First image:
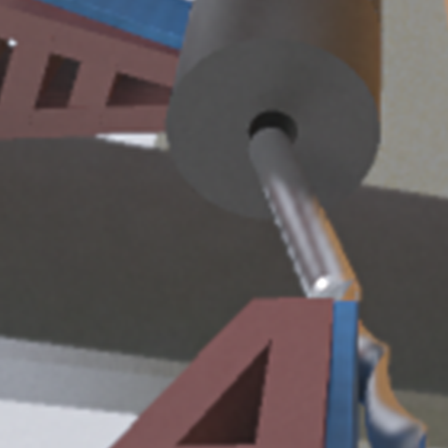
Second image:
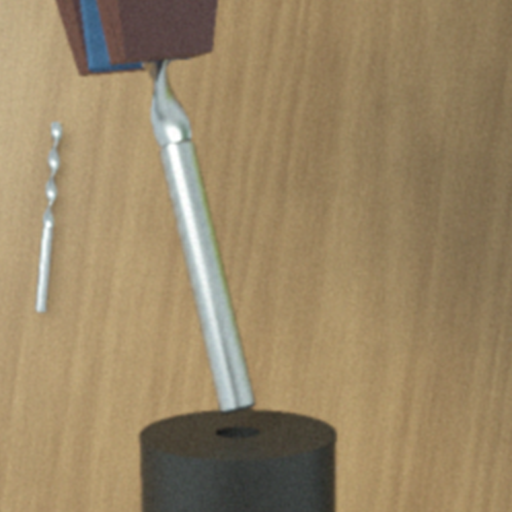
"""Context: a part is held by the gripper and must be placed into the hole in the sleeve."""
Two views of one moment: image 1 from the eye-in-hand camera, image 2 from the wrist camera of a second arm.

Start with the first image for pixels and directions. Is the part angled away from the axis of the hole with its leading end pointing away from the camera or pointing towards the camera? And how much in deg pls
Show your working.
Leading end at x=268, y=146
30 mm back along its center line: x=365, y=363
If it were straight, that would be at x=232, y=438
The difference has a component of 71.7 px towards the camera
At about 13.4 px/mm, that's 71.7 / 13.4 = 5.4 mm
Its back end leans asin(5.4 / 30) = 10° that way, so its leading end points away from the camera
So: Away, 10°
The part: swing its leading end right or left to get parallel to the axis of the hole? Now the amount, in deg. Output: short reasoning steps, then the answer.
Leading end at x=268, y=146
30 mm back along its center line: x=365, y=363
If it were straight, that would be at x=232, y=438
The difference has a component of 122.2 px right
At about 17.14 px/mm, that's 122.2 / 17.14 = 7.1 mm
Its back end leans asin(7.1 / 30) = 14° that way, so its leading end points left
So: Right, 14°
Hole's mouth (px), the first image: x=273, y=131
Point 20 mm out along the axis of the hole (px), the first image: x=252, y=304
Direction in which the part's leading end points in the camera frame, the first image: [-0.27, -0.25, 0.93]
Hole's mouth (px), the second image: x=237, y=432
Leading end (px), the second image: x=238, y=410
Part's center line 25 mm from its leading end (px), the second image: x=169, y=116
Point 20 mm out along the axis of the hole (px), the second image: x=235, y=188
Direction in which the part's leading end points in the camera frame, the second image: [0.23, 0.97, -0.02]
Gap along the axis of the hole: 1.9 mm
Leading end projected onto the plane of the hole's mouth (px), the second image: x=238, y=432
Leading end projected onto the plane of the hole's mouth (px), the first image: x=270, y=131
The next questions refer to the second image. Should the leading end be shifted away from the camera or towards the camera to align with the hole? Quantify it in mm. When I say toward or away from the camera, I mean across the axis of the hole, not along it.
Away, 0.2 mm
